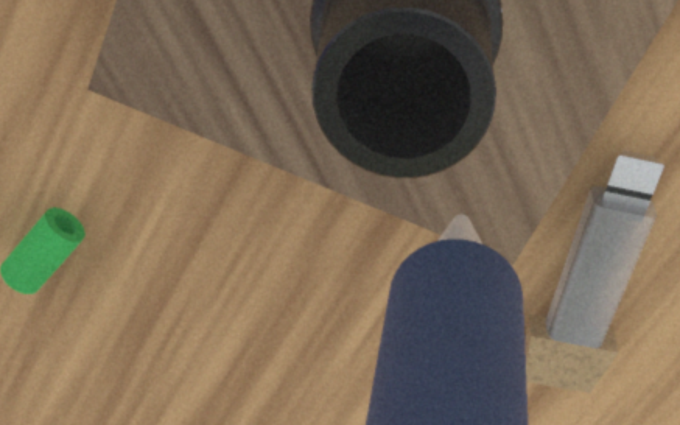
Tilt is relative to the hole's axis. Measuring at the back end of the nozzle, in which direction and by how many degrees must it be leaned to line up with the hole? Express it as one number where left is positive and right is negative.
-3°
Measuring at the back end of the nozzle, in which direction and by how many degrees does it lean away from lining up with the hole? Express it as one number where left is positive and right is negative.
+3°
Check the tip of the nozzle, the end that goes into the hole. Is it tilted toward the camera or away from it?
Away from it
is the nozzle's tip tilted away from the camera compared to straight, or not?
yes
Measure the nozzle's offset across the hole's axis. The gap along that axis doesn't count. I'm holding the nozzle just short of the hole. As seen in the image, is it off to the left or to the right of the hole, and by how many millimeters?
To the right, 7.5 mm
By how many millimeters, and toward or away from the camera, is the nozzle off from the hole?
11.6 mm away from the camera.
